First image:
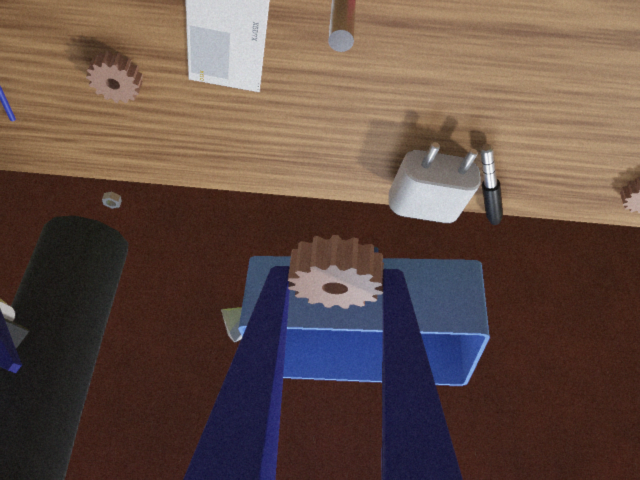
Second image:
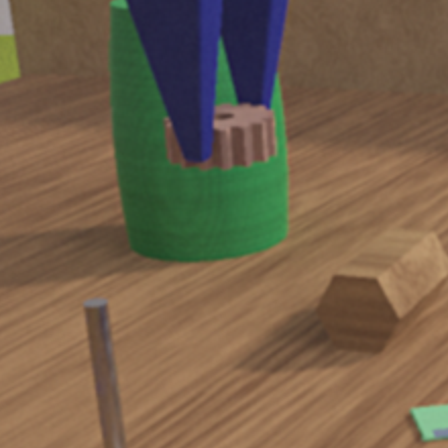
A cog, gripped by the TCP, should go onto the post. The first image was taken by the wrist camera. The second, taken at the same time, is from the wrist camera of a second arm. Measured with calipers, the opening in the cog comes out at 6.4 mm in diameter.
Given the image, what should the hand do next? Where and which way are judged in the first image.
Move the cog 2 mm to the left and 36 mm nearer to the camera. Then guide it straight on.
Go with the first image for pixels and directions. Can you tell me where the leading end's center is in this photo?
(337, 259)
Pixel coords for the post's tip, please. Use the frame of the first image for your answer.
(341, 41)
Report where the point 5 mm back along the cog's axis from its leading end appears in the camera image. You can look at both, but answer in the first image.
(335, 277)
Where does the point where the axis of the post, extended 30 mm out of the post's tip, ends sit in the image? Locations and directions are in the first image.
(333, 139)
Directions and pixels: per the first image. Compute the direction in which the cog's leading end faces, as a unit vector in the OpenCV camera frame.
[0.09, -0.85, 0.51]
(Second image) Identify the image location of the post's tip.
(95, 302)
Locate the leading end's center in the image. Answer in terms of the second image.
(222, 154)
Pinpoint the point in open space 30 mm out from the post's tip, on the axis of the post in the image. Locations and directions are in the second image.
(77, 175)
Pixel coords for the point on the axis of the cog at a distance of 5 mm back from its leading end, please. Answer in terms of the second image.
(220, 131)
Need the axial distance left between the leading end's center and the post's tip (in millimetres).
36
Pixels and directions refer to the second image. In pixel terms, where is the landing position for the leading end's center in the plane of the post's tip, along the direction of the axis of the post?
(236, 315)
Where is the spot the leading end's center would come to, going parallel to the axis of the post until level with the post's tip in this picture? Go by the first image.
(343, 150)
